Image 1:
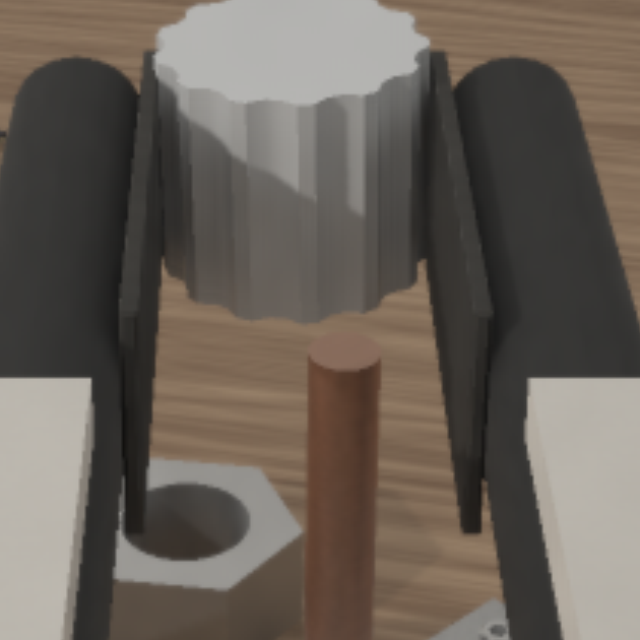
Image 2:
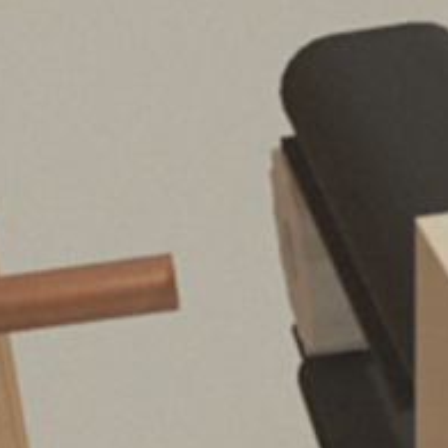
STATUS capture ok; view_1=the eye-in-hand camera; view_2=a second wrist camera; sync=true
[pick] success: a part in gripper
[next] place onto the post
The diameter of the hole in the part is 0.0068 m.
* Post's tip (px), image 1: [344, 351]
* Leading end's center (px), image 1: [294, 254]
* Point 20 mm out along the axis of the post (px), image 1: [349, 150]
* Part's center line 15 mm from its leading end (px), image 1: [291, 96]
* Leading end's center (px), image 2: [290, 250]
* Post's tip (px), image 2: [175, 281]
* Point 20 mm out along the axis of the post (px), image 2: [357, 256]
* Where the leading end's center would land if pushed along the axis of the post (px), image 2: [175, 266]
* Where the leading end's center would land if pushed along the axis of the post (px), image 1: [293, 375]

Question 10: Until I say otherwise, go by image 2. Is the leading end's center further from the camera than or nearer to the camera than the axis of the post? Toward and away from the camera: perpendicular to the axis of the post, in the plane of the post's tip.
Nearer

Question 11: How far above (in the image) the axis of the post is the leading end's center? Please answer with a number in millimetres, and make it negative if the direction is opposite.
+1.6

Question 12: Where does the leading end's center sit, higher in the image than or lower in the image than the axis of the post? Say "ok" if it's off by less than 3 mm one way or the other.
ok

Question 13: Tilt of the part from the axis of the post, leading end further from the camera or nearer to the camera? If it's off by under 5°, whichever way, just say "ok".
ok

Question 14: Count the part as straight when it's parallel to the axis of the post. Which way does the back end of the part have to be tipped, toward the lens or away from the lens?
Away from the lens
